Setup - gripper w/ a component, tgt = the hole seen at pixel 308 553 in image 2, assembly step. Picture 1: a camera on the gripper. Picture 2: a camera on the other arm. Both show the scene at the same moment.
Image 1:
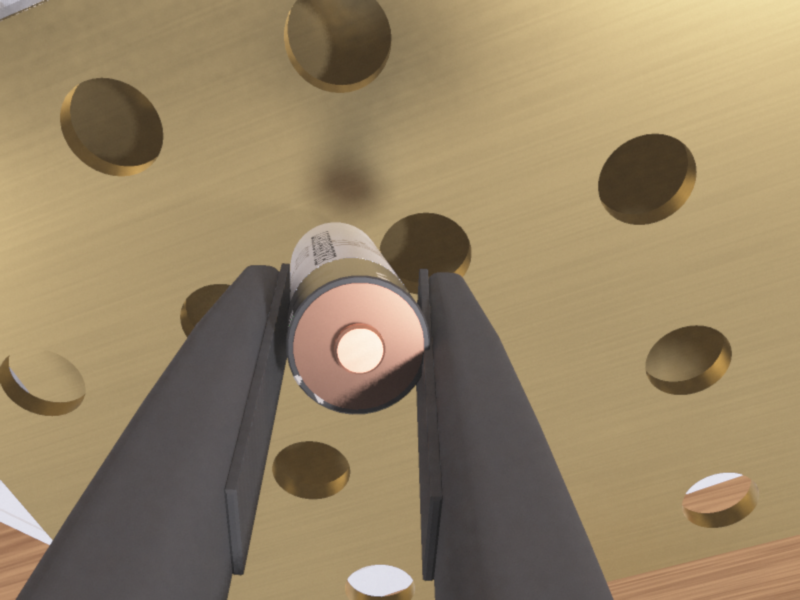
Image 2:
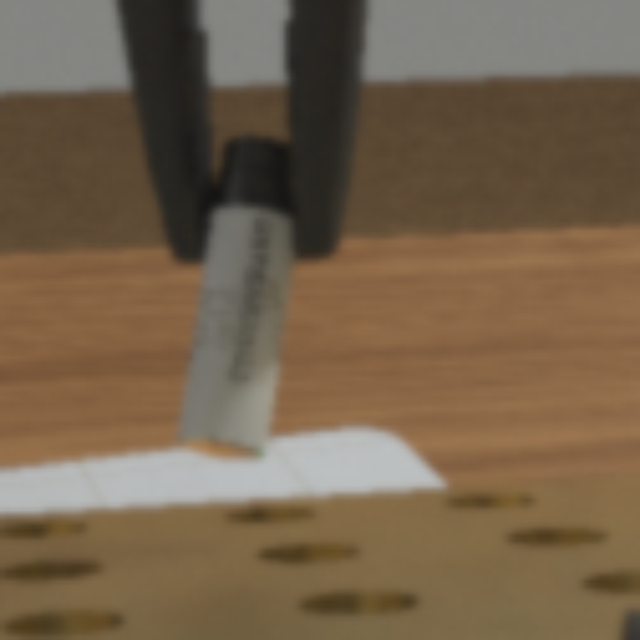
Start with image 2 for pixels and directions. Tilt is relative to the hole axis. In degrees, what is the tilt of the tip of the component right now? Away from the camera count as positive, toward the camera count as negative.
-17°

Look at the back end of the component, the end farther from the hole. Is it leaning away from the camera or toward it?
Away

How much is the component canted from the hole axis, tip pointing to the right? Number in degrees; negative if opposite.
-11

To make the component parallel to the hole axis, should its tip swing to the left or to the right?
Right

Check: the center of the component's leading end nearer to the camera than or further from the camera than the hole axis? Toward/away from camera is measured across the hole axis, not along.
Further

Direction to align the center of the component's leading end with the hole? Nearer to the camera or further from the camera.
Nearer
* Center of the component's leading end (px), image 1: [335, 266]
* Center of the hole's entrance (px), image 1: [425, 255]
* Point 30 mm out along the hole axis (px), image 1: [431, 348]
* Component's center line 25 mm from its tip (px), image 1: [344, 297]
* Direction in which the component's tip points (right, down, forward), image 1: [-0.13, -0.20, 0.97]
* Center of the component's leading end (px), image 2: [220, 451]
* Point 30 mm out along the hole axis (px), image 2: [301, 362]
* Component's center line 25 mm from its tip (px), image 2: [243, 300]
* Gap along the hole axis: 15.5 mm
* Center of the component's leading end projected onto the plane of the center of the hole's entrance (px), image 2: [225, 546]
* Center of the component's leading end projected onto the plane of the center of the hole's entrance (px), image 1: [341, 225]
